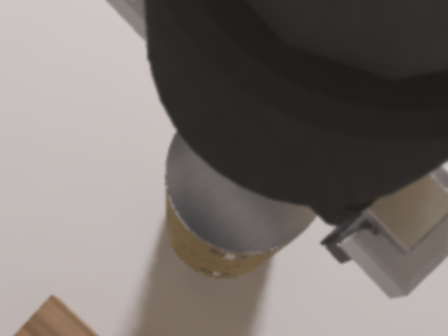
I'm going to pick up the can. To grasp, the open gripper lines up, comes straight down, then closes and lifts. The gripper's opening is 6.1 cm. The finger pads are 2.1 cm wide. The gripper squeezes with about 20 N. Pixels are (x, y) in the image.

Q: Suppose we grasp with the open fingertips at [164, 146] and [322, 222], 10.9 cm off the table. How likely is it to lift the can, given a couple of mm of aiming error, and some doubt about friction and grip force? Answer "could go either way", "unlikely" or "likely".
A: likely
